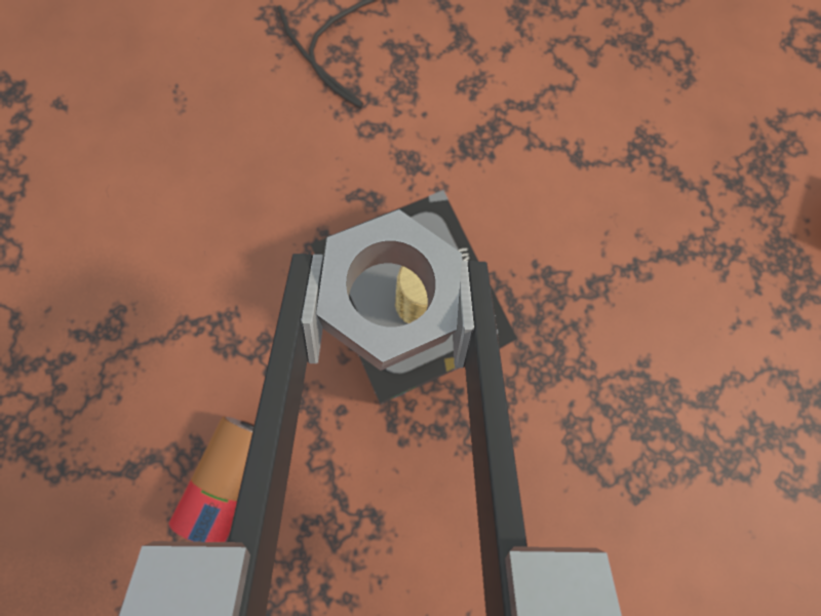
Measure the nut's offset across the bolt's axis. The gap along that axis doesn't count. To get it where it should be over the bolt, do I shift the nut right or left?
right

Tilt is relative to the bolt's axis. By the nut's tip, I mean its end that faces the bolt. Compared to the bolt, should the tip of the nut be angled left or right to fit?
Right.

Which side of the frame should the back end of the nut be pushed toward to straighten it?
Left

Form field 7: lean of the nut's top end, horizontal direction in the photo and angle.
Right, 2°

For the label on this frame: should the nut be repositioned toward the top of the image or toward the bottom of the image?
Top

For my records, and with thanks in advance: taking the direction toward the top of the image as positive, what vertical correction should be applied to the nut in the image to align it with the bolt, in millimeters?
+18 mm
